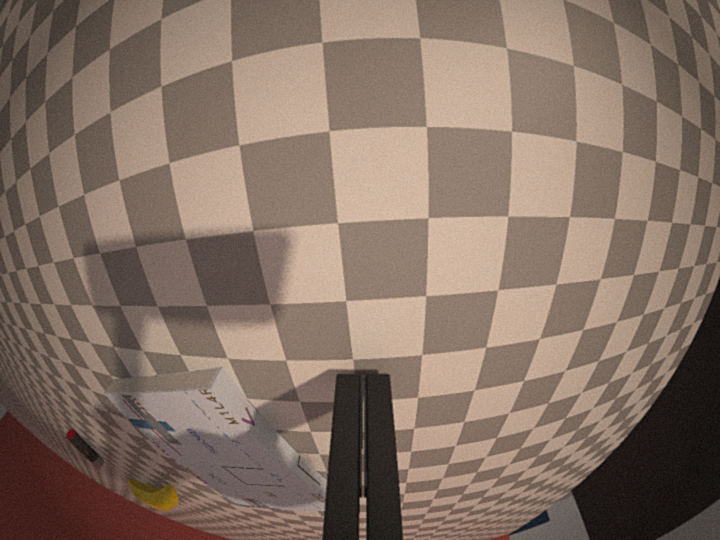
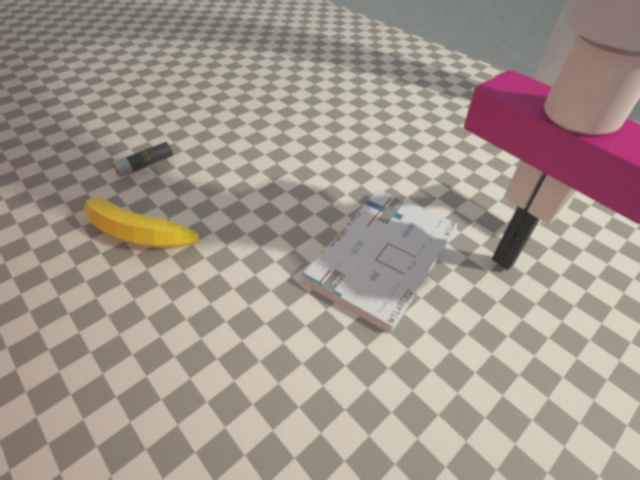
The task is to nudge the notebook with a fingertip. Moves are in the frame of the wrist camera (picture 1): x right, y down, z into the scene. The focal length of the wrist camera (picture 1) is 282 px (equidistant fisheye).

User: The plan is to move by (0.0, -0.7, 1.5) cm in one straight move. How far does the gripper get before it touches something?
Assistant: About 0.6 cm
